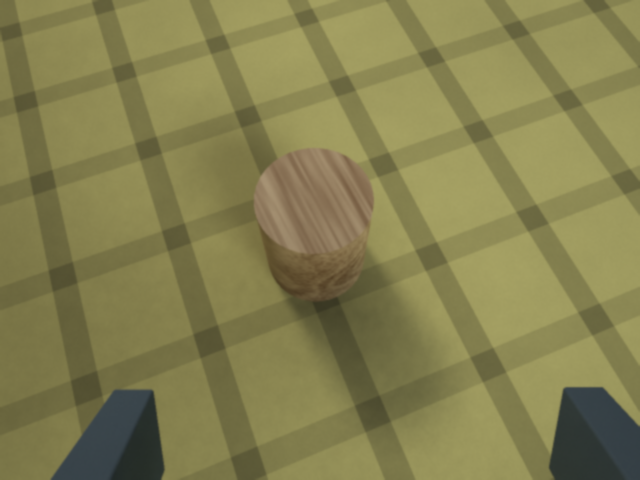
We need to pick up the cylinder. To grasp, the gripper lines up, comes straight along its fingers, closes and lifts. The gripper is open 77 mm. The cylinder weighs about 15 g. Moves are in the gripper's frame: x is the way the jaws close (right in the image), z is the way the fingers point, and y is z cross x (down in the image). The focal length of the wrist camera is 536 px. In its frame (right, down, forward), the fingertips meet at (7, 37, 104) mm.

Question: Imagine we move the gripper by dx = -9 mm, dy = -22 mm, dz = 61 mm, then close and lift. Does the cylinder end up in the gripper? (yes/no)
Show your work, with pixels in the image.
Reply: Open fingertips: (180, 222) and (450, 220)
Their height above the table: 16 mm
Way in: clear.
The fingers overlap it by 28 mm from their tips.
Width at the pads: 29 mm
Once gripped, the pads press on it head-on.
Weight: about 15 g
Center of mass: (315, 230)
The pads can hold that.
Answer: yes
